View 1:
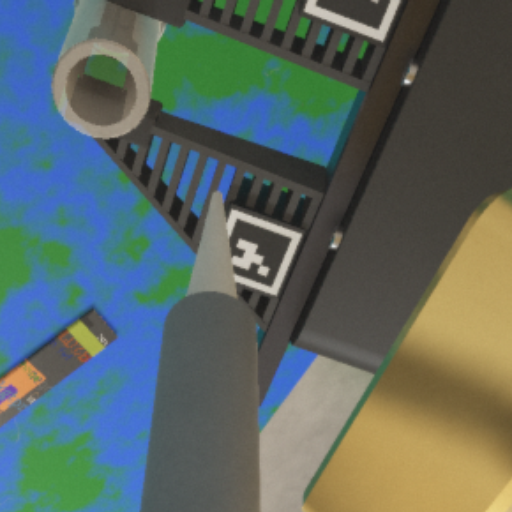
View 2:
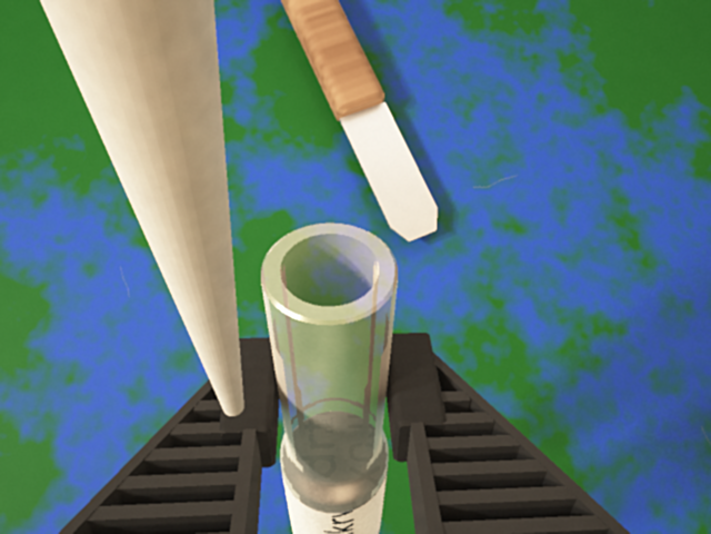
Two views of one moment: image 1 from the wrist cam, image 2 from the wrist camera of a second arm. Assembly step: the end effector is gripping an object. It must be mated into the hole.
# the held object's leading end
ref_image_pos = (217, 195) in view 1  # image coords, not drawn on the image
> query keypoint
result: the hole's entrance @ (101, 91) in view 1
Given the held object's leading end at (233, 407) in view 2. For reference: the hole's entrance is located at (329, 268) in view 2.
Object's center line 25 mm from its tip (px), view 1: (213, 264)
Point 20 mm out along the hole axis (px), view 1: (90, 135)
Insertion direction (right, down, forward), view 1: [-0.01, -0.62, 0.78]
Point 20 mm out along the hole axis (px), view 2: (326, 131)
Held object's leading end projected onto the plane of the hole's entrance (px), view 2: (245, 451)
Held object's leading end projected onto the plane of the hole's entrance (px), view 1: (216, 175)
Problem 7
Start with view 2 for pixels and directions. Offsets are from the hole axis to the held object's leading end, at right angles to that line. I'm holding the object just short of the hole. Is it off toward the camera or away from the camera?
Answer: It's off toward the camera.
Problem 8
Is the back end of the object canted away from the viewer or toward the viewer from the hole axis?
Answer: Away
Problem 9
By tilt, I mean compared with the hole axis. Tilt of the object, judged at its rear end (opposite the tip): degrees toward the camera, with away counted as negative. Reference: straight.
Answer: -2°
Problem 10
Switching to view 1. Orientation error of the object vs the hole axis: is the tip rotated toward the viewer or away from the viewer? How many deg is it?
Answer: 0°
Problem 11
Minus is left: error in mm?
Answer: 21.6 mm
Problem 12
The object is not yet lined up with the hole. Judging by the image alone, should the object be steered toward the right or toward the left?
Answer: Toward the left
